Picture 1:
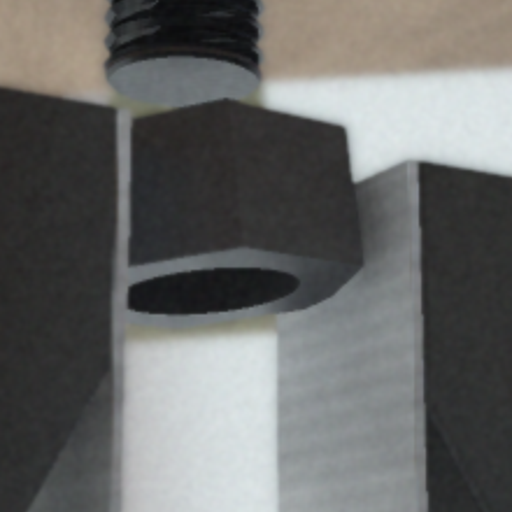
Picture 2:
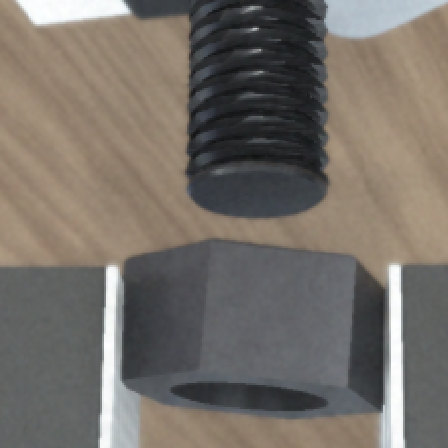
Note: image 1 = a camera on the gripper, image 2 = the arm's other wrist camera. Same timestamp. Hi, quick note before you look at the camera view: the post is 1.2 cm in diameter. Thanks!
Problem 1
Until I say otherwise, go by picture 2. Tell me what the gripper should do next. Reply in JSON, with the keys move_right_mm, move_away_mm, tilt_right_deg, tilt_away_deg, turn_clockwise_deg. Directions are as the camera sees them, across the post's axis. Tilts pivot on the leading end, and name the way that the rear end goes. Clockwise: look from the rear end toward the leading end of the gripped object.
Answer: {"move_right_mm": -0.3, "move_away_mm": -2.2, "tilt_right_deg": 4, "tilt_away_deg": -4, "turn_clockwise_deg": 0}
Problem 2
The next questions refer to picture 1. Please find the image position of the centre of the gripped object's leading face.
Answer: (194, 152)
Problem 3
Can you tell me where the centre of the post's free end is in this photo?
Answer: (183, 83)
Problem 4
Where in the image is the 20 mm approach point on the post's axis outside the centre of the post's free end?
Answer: (180, 355)
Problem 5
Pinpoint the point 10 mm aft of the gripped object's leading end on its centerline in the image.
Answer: (207, 289)
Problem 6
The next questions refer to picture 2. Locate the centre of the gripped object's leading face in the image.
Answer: (259, 273)
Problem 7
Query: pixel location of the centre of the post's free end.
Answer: (256, 196)
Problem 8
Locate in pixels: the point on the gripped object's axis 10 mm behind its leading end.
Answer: (249, 394)
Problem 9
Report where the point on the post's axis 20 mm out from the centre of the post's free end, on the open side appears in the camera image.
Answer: (254, 438)
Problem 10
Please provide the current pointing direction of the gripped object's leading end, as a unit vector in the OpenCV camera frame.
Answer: [0.09, -0.97, 0.21]
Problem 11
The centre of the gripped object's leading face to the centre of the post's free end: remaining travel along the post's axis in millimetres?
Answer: 6 mm
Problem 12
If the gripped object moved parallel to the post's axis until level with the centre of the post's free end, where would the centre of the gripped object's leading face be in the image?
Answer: (259, 205)
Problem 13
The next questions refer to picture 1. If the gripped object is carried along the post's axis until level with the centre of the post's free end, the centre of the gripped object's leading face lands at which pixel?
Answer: (195, 73)
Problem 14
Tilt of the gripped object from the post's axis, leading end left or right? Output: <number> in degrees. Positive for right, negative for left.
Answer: -6
